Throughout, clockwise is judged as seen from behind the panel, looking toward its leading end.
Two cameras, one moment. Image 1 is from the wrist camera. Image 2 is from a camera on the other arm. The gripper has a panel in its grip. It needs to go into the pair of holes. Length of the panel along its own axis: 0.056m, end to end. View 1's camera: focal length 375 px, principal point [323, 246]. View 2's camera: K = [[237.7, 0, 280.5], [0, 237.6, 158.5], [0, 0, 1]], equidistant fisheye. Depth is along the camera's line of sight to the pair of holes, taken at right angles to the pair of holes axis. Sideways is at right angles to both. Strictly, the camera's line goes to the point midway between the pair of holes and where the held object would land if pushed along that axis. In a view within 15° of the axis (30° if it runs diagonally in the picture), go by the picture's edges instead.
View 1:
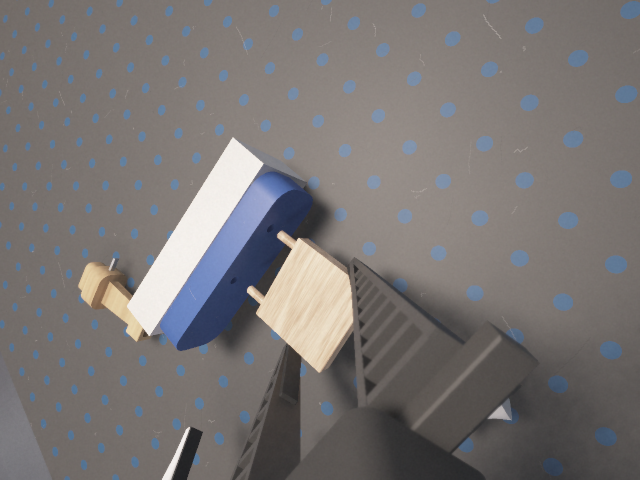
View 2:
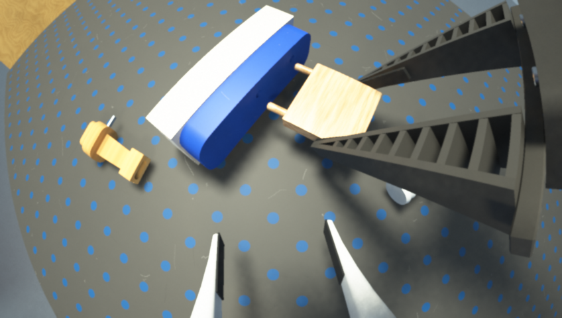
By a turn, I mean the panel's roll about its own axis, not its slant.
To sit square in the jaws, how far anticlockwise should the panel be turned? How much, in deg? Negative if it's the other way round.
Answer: -3
